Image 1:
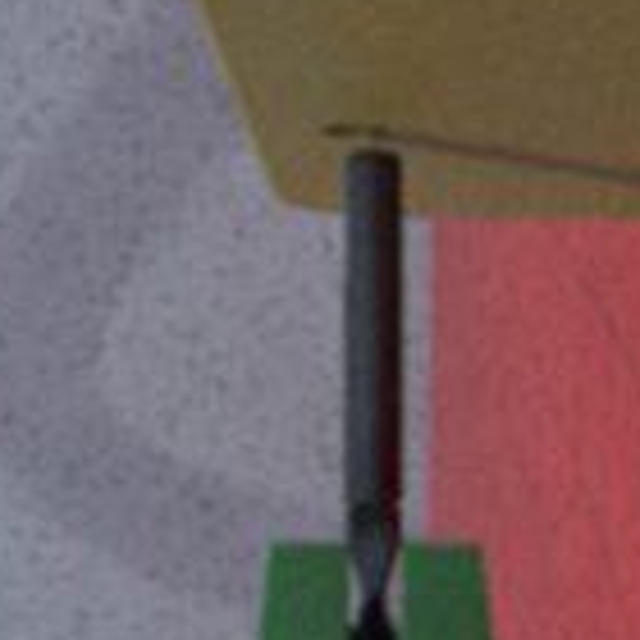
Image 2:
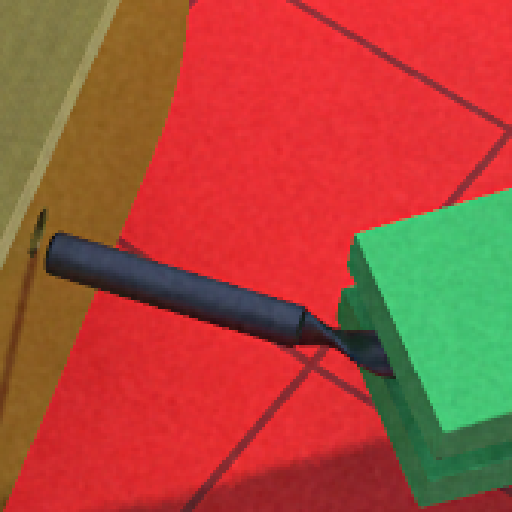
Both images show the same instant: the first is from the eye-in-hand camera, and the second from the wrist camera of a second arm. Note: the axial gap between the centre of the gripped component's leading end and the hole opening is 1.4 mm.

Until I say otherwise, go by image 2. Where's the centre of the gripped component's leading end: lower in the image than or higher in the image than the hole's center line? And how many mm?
lower, 1 mm
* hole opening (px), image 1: (355, 131)
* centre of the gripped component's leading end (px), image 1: (373, 153)
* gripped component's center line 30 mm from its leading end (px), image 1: (373, 578)
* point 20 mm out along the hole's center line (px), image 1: (354, 415)
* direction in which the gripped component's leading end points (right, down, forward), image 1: [0.00, -1.00, -0.04]
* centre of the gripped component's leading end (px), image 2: (49, 251)
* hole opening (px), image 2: (38, 232)
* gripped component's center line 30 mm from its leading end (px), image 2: (354, 344)
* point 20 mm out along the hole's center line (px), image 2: (241, 293)
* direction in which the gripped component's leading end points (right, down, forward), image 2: [-0.95, -0.31, 0.11]
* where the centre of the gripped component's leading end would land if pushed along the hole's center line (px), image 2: (35, 247)
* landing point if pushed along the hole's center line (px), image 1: (373, 134)
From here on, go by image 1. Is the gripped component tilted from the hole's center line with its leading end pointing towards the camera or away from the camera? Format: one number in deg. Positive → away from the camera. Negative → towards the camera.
0
